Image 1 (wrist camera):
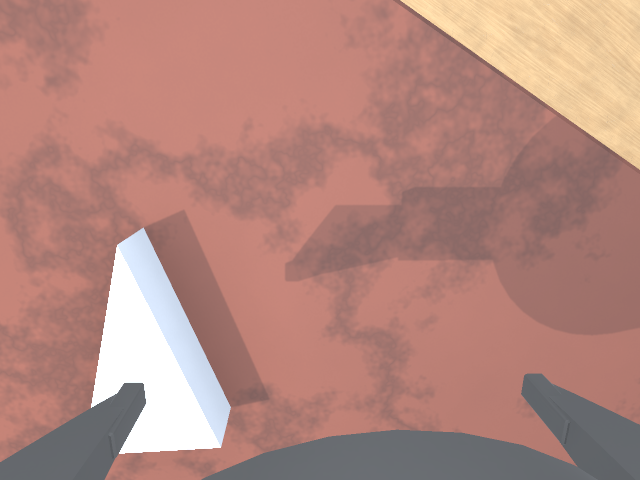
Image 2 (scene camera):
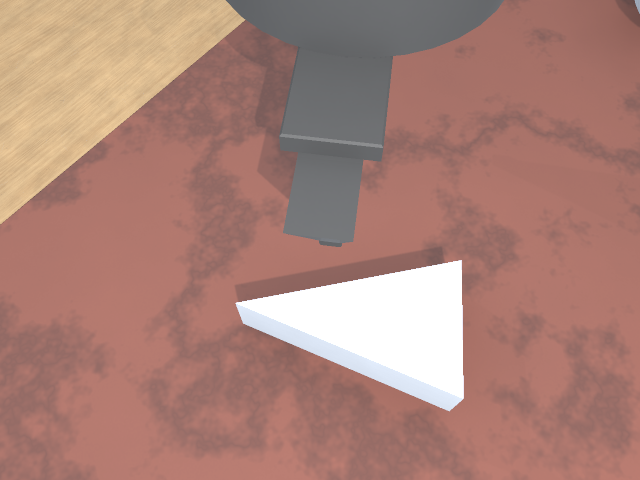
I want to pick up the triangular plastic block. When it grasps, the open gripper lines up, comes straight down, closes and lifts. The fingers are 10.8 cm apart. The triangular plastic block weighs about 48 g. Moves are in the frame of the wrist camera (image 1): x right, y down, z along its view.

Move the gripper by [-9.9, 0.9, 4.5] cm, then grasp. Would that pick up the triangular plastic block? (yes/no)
yes

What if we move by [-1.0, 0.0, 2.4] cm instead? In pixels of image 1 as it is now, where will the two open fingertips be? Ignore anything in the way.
[146, 366] and [459, 359]

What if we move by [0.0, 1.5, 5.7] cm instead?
[203, 377] and [456, 371]

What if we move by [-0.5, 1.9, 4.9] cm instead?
[185, 394] and [451, 388]

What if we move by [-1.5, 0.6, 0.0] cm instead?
[93, 415] and [471, 406]

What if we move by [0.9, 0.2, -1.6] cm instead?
[154, 425] and [587, 413]

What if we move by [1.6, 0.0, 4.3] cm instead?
[234, 351] and [508, 345]
